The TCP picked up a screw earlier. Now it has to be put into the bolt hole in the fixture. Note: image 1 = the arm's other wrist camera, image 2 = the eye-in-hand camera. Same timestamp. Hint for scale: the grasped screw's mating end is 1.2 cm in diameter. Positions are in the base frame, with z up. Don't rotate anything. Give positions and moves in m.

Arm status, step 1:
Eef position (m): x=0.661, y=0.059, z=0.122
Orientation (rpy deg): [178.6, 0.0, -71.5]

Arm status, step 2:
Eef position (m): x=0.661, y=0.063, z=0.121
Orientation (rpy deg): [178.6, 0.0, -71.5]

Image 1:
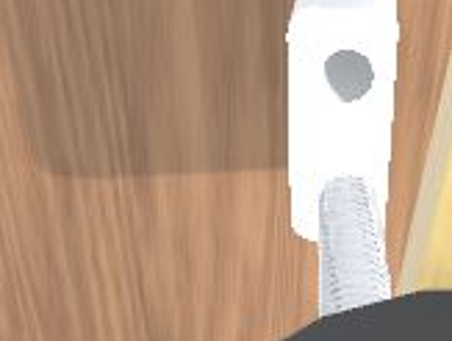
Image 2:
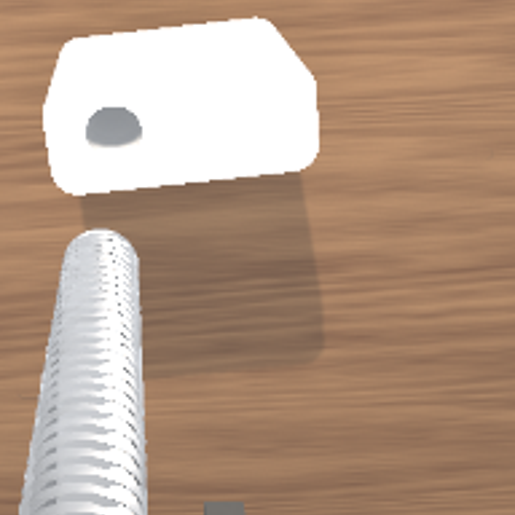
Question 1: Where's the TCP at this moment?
x=0.661, y=0.063, z=0.121
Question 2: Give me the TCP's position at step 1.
x=0.661, y=0.059, z=0.122
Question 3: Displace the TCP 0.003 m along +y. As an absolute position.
x=0.661, y=0.066, z=0.121
